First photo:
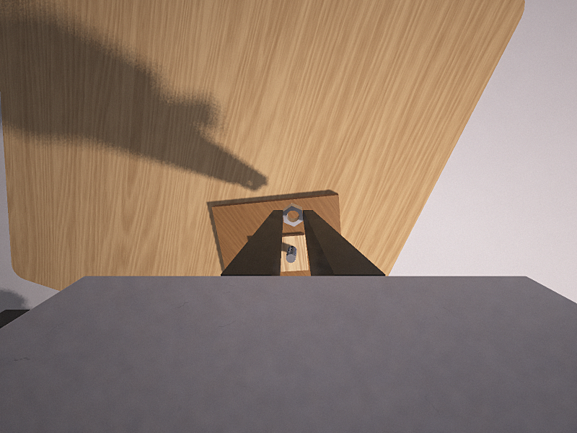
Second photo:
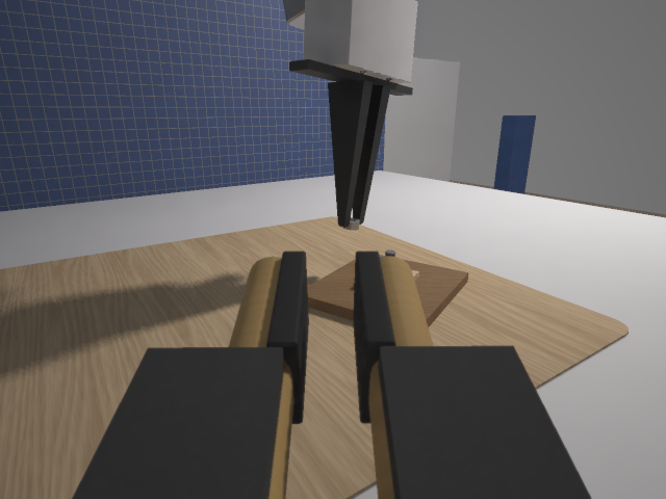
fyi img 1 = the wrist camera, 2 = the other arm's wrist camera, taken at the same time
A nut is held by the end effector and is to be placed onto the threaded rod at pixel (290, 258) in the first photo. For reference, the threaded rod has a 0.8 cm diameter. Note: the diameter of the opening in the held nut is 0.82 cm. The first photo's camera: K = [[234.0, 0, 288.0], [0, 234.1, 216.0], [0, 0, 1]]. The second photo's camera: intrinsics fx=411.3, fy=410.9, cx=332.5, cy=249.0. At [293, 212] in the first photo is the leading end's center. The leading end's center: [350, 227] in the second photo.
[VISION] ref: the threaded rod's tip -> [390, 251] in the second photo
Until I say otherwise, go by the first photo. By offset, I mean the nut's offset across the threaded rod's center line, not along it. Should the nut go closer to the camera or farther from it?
Farther

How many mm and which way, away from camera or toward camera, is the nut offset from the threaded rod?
40.0 mm toward the camera.

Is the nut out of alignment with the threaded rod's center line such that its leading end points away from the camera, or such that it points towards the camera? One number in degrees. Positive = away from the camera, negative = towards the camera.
-4

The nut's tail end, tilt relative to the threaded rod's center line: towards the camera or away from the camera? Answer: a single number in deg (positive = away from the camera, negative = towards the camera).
4
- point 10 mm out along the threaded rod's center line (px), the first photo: [289, 264]
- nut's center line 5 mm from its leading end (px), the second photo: [351, 222]
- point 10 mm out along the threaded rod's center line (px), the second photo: [390, 239]
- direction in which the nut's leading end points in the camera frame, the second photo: [-0.08, 0.94, 0.34]
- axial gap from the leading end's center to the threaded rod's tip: 11.0 mm
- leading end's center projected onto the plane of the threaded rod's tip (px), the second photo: [350, 240]
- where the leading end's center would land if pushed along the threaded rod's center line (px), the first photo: [294, 208]

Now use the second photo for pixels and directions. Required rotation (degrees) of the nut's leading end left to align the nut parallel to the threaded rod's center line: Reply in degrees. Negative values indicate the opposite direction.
-5

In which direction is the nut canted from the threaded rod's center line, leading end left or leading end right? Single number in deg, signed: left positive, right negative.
5
